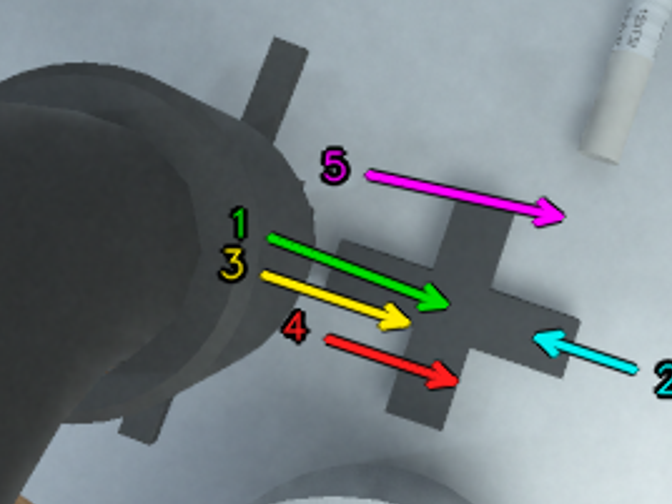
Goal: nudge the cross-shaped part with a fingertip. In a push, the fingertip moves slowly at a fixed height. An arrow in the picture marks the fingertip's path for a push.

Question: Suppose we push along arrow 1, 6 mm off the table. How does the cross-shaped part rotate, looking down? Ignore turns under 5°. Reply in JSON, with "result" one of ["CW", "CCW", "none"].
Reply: {"result": "none"}
